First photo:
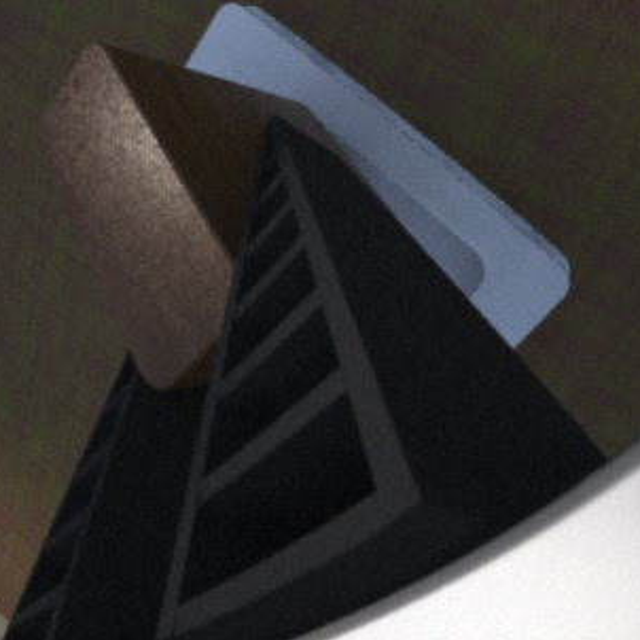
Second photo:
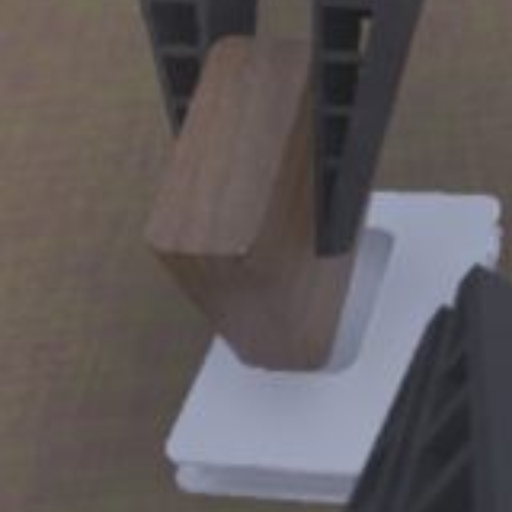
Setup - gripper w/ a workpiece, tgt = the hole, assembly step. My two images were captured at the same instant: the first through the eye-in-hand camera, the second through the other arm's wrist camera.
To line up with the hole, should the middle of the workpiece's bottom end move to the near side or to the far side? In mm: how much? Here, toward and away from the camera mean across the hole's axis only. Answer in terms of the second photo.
4.2 mm to the far side
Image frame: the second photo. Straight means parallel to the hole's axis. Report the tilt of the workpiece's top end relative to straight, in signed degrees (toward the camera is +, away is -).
+18°
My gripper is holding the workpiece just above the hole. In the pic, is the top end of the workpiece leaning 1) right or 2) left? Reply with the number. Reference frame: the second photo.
2
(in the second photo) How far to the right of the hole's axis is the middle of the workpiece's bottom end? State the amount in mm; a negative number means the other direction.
-3.8
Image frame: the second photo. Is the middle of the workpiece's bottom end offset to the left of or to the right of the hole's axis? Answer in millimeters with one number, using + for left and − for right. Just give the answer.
3.8
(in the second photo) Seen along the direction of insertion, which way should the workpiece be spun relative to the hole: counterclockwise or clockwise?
It should be spun counterclockwise.
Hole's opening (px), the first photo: (360, 229)
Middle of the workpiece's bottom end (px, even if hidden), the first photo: (330, 219)
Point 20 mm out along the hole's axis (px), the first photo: (329, 253)
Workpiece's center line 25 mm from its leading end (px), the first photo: (253, 212)
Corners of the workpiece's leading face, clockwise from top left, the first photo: (297, 95), (446, 282), (366, 355), (238, 168)
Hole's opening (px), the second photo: (326, 291)
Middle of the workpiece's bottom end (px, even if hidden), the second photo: (307, 270)
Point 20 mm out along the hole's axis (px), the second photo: (314, 230)
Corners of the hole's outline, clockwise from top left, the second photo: (305, 221), (399, 225), (352, 373), (243, 367)
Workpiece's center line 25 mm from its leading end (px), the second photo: (276, 217)
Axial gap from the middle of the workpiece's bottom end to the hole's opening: 11.3 mm
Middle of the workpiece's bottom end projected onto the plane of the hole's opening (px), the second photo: (314, 304)
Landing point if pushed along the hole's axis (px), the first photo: (347, 208)
